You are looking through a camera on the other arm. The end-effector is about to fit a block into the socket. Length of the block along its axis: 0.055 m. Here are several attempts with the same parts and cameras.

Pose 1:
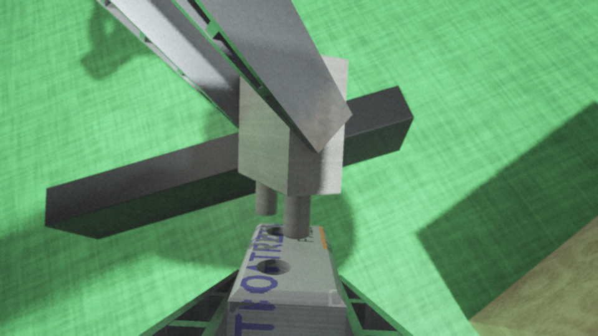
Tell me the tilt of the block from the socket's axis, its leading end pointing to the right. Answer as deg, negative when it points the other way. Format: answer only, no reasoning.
1
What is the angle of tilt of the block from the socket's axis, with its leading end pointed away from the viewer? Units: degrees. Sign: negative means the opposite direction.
-2
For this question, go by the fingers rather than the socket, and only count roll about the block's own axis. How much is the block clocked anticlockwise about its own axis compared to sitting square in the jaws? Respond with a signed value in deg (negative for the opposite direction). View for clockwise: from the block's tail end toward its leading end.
0
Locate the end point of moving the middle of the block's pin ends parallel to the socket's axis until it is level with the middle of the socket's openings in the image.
(279, 229)
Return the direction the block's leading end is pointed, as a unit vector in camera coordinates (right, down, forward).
[-0.04, 0.99, 0.11]
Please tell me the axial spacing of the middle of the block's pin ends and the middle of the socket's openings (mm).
2.4 mm

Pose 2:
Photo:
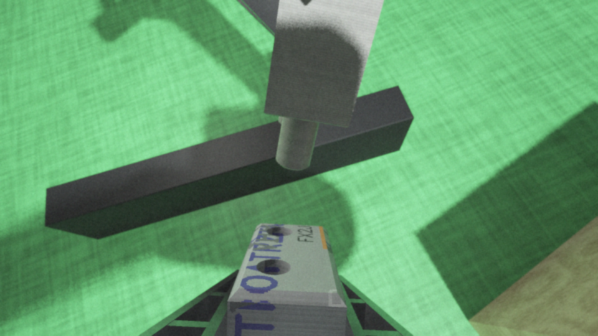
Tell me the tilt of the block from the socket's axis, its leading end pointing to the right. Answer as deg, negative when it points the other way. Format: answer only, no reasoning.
-7
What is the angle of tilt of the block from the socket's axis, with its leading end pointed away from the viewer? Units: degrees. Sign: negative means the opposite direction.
19
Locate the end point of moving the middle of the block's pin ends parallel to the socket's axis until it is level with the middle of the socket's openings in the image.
(285, 250)
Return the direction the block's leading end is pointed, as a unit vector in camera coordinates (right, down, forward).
[-0.18, 0.87, 0.46]
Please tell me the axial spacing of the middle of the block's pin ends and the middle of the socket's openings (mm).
33.9 mm

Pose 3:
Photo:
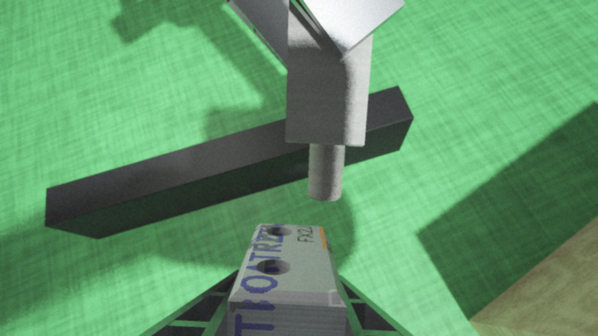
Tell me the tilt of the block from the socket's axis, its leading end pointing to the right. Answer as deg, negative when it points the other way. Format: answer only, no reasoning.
1
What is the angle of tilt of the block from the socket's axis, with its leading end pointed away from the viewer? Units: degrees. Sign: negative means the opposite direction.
3
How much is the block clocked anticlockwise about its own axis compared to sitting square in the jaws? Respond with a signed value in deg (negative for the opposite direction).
-9
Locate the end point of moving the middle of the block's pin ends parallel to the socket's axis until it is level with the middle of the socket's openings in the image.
(323, 248)
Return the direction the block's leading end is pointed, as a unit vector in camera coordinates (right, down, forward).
[-0.04, 0.98, 0.20]
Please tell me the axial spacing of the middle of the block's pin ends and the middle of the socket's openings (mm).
20.9 mm

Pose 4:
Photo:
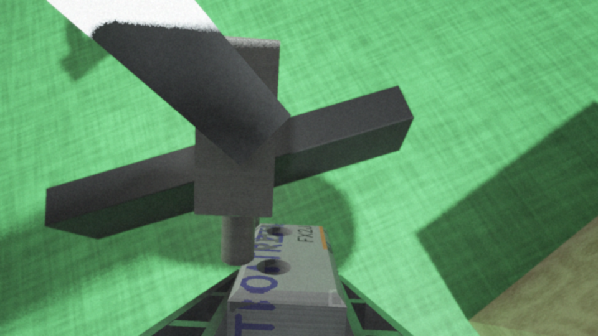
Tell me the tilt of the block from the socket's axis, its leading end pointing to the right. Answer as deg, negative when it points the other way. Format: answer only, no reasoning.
0
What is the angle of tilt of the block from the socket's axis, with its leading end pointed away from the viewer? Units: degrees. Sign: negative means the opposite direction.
0
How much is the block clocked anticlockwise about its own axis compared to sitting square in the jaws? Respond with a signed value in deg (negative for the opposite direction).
-6
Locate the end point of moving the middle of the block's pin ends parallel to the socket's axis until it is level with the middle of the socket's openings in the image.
(242, 245)
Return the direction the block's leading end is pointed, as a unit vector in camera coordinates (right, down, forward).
[-0.06, 0.99, 0.15]
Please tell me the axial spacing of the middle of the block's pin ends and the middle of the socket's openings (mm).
1.8 mm

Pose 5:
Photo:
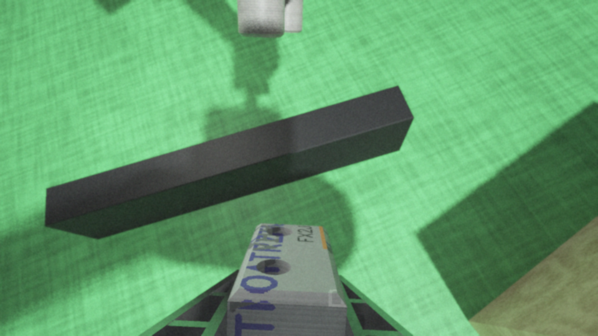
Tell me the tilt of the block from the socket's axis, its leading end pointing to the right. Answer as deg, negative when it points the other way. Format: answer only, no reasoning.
2
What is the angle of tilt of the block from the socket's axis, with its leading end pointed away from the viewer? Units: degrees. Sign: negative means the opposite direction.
16
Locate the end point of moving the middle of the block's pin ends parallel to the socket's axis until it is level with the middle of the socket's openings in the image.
(265, 274)
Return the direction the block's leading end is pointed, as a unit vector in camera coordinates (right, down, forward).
[-0.03, 0.91, 0.42]
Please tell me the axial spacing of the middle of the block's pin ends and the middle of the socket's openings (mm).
59.7 mm

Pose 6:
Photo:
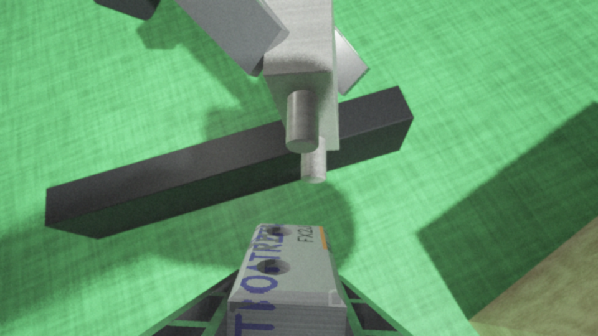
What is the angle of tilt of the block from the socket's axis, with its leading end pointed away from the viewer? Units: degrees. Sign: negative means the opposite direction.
-28
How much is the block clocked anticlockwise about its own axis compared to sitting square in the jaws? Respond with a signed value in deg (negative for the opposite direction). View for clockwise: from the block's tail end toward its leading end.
27
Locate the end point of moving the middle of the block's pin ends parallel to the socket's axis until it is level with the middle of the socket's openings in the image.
(303, 247)
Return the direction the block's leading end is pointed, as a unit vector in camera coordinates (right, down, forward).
[-0.02, 0.94, -0.34]
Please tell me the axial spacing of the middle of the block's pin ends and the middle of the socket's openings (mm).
26.3 mm

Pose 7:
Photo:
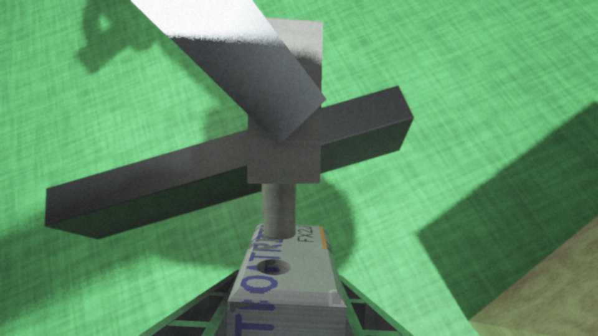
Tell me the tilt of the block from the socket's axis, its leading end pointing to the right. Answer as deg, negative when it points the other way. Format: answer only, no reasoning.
2
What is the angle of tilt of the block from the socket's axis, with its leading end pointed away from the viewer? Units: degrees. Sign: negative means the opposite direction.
-7
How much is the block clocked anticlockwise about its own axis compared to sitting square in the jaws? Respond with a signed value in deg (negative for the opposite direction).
0
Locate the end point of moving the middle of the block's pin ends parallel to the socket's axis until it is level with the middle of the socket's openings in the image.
(275, 244)
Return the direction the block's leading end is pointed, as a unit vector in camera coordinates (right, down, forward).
[-0.01, 1.00, 0.03]
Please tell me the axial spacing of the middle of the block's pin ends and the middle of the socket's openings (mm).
6.3 mm

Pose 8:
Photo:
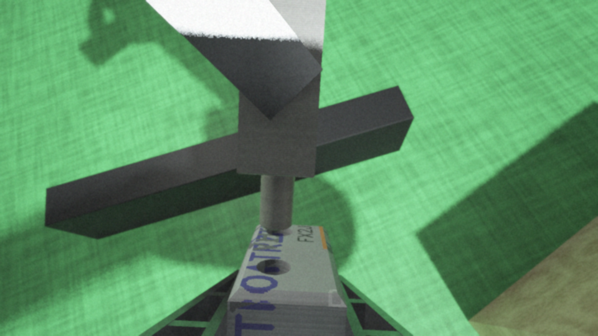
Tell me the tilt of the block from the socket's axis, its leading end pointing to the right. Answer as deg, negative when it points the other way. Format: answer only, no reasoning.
0
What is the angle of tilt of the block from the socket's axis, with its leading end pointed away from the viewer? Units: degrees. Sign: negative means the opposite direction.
0
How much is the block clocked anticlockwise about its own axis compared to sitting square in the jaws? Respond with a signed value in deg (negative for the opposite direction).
0
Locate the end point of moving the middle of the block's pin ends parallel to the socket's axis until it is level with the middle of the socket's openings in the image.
(277, 246)
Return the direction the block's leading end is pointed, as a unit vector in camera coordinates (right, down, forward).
[-0.06, 0.99, 0.15]
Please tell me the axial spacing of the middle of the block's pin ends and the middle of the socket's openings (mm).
11.7 mm
